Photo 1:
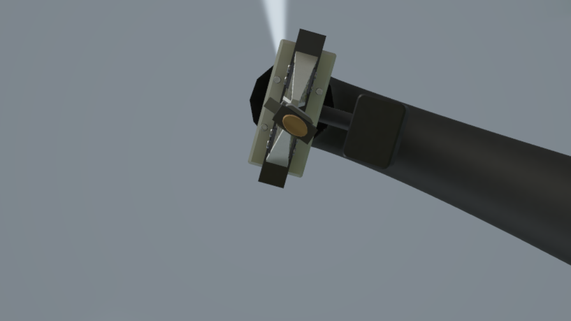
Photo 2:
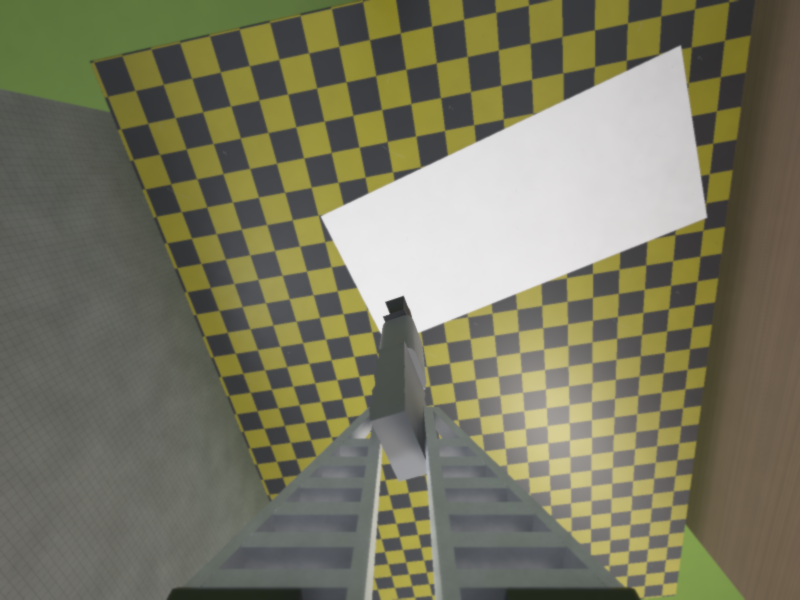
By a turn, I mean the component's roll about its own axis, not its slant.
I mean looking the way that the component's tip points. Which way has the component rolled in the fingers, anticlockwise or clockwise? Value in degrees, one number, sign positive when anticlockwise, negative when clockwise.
20
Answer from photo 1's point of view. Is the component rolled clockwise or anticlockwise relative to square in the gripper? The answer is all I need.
clockwise
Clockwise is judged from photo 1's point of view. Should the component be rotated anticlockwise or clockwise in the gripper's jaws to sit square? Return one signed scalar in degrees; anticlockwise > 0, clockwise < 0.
20
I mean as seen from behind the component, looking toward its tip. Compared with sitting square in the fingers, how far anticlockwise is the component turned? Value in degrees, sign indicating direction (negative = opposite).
20
